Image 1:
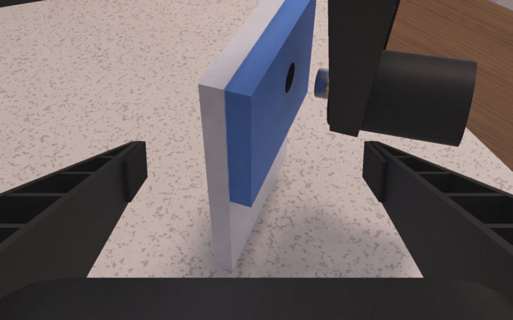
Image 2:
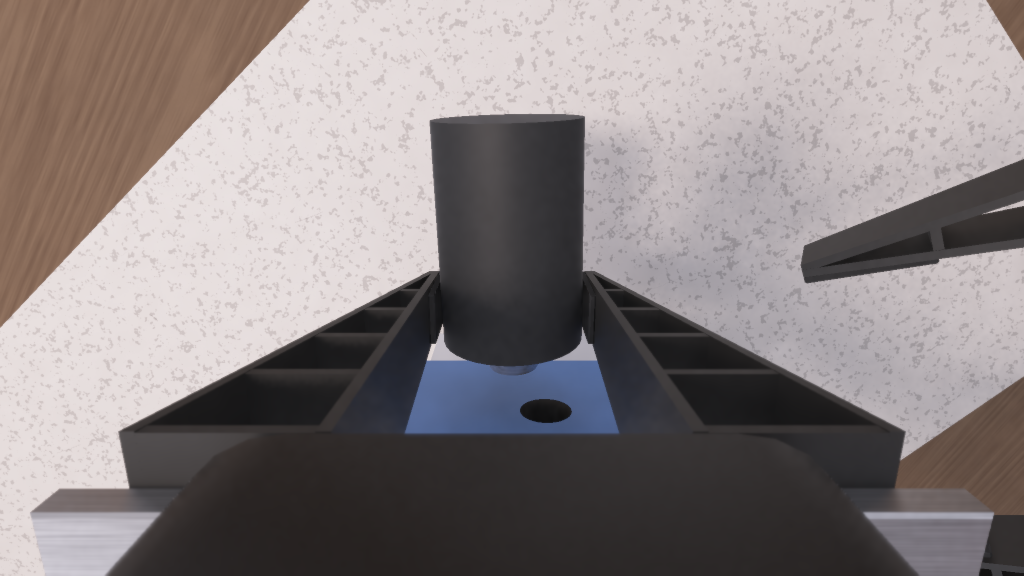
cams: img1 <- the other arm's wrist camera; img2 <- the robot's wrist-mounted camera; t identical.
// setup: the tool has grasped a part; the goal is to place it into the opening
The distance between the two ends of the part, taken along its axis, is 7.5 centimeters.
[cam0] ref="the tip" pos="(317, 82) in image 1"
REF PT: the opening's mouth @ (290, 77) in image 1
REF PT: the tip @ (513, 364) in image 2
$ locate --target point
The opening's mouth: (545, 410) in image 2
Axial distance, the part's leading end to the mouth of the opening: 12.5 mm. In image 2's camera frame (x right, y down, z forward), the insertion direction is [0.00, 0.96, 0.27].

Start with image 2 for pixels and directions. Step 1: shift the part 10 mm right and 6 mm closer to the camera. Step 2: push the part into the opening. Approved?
No. Swing the part's back end 4° farther from the camera, pivoting on its tip. Then make that move, and guide it straight in.
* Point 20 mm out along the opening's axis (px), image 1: (327, 85)
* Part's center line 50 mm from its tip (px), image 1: (414, 96)
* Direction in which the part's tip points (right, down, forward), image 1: [-0.94, -0.18, 0.27]
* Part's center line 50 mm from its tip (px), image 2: (509, 207)
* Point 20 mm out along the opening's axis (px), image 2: (546, 350)
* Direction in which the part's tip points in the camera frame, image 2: [0.02, 0.94, 0.33]
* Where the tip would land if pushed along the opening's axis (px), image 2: (513, 400)
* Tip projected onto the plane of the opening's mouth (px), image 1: (294, 77)

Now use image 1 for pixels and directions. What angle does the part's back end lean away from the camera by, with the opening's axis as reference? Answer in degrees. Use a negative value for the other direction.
-1

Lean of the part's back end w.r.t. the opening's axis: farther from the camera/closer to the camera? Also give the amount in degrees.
Closer, 1°

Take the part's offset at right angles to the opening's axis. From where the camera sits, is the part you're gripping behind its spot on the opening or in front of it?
Behind

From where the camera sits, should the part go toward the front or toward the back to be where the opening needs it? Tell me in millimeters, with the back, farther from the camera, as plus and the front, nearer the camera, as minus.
-12 mm
